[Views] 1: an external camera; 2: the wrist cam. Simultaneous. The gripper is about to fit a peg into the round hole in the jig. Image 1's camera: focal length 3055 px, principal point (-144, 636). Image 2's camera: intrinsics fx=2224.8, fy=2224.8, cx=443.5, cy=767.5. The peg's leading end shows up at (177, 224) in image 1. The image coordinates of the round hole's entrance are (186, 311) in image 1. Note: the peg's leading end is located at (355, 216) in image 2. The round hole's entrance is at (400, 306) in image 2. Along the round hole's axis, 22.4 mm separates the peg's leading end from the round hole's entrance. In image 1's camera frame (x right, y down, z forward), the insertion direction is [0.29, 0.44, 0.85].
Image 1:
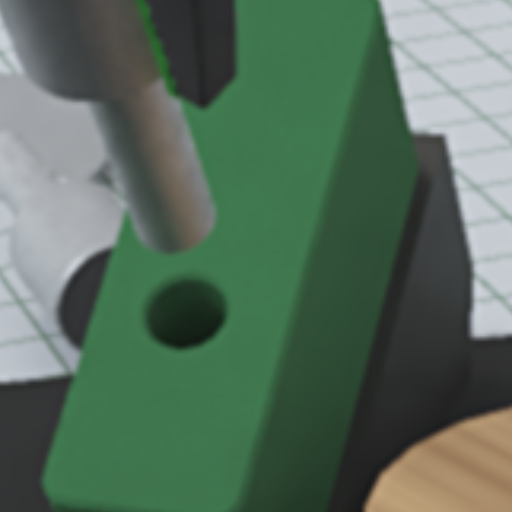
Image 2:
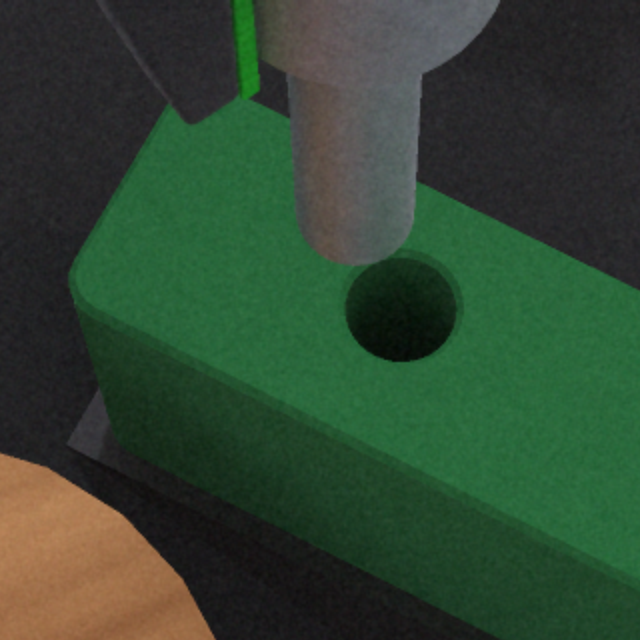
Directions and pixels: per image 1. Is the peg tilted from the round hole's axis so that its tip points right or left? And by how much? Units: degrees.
0 degrees

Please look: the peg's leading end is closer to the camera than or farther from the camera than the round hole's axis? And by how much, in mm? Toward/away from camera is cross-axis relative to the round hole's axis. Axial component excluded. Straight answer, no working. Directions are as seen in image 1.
4 mm closer

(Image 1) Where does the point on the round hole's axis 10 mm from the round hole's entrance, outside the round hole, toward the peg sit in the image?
(168, 265)

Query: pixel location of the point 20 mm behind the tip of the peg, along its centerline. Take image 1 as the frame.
(139, 118)

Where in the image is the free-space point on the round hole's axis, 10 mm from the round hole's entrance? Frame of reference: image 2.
(403, 255)

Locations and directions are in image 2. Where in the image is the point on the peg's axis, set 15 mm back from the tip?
(354, 118)

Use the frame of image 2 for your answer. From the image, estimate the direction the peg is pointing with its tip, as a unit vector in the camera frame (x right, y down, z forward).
[-0.04, 0.21, 0.98]

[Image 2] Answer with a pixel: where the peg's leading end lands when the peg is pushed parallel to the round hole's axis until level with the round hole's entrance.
(355, 335)

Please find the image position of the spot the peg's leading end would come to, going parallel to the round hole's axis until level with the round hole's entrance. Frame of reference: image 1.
(215, 331)

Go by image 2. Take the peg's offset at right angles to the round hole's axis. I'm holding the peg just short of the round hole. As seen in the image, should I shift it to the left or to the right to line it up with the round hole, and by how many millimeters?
To the right, 4 mm

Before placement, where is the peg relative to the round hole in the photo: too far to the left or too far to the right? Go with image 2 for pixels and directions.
It's too far to the left.

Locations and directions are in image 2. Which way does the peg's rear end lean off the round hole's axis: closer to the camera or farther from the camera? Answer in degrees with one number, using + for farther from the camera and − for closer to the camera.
0

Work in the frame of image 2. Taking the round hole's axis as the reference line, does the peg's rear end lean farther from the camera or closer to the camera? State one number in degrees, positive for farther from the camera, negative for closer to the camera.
0
